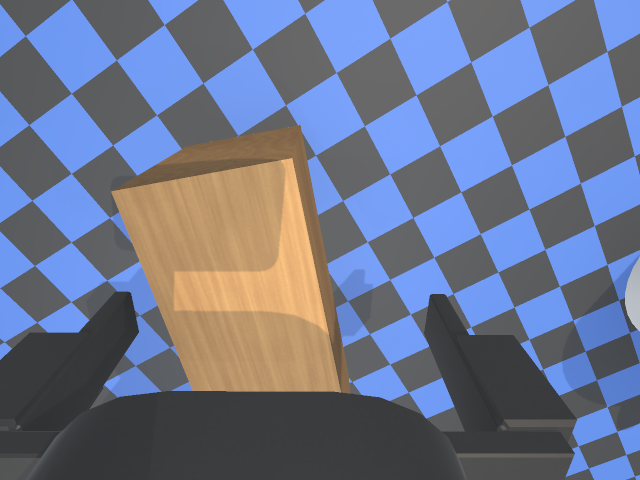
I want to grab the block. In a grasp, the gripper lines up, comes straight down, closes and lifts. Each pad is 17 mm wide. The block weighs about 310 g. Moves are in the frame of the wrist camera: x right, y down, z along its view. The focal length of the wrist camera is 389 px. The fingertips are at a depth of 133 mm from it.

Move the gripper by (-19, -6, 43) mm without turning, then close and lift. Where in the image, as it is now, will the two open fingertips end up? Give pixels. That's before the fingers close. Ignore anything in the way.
(138, 280) and (357, 282)

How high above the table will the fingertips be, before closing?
22 mm

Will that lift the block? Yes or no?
Yes

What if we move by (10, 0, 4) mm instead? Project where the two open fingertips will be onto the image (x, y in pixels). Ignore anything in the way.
(170, 309) and (451, 311)

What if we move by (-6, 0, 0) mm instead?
(117, 311) and (407, 313)

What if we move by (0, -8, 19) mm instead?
(159, 281) and (412, 283)

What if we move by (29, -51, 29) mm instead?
(238, 176) and (476, 179)

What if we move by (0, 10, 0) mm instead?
(136, 340) and (426, 342)

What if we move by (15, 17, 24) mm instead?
(200, 343) and (446, 345)

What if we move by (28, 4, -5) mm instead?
(215, 325) and (514, 327)
